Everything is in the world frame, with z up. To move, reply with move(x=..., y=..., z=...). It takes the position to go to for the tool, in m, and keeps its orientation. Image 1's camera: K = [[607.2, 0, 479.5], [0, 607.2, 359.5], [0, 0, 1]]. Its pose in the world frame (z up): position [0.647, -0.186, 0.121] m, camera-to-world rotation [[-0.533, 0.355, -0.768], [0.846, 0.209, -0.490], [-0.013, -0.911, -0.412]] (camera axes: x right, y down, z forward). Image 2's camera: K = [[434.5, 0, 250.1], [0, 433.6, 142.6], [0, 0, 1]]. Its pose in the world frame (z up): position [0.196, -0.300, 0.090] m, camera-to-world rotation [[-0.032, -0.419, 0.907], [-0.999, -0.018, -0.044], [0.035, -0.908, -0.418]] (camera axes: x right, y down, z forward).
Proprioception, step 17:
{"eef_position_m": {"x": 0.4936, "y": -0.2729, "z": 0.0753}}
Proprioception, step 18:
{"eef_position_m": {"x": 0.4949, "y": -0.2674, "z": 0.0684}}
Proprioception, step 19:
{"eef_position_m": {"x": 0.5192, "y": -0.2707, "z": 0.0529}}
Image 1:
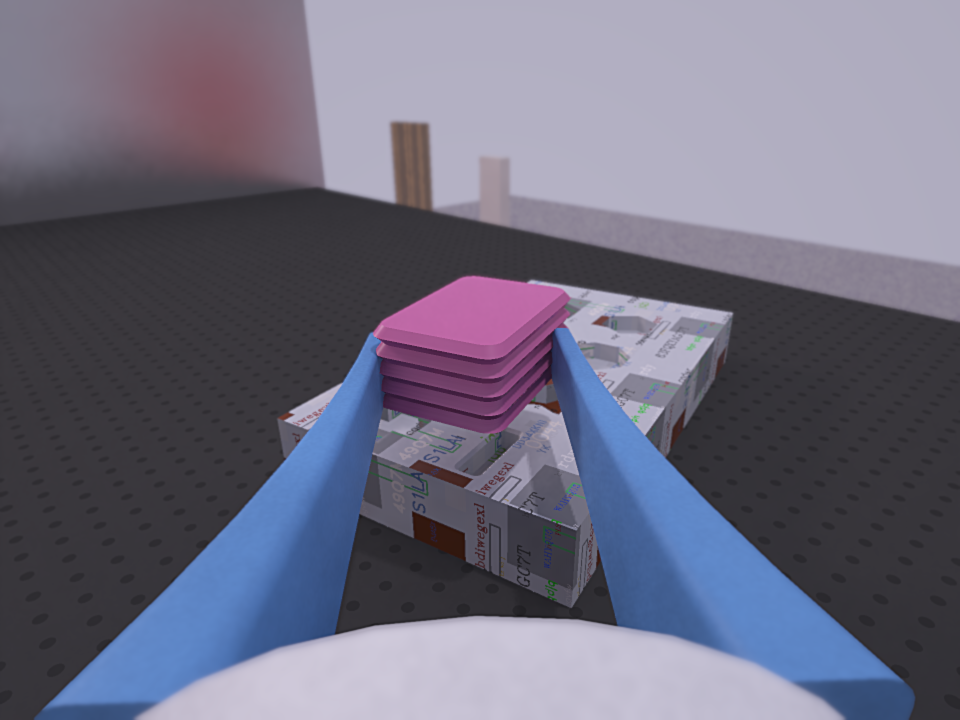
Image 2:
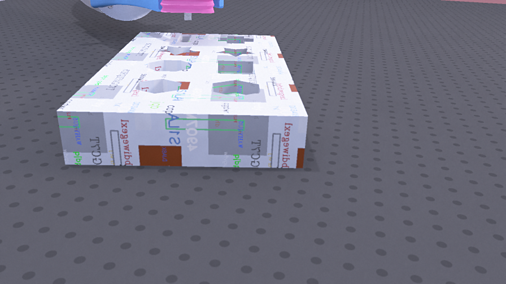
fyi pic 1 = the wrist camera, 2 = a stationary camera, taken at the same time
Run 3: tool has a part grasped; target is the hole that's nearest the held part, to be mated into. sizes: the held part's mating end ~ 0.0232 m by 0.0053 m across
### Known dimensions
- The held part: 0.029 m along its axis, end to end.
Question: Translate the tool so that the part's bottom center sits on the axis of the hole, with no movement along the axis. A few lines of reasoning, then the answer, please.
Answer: Now at {"x": 0.5192, "y": -0.2707, "z": 0.0529}
Move by {"x": 0.0001, "y": 0.0034, "z": 0.0000}
x: 0.5192 + 0.0001 = 0.5193
y: -0.2707 + 0.0034 = -0.2673
z: 0.0529 + 0.0000 = 0.0529
Answer: move(x=0.5193, y=-0.2673, z=0.0529)
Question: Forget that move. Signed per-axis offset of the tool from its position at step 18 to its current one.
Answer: {"x": 0.0243, "y": -0.0033, "z": -0.0155}
